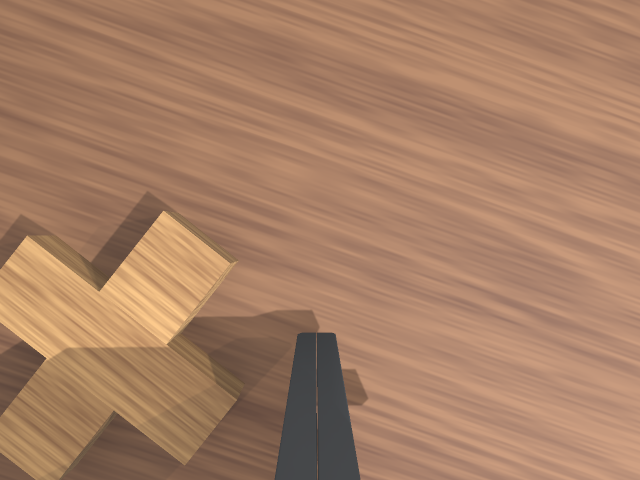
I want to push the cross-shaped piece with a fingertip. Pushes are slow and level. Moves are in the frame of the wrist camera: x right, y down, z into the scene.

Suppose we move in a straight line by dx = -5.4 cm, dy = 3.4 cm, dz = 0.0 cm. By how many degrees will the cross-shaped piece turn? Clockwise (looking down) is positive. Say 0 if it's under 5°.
38
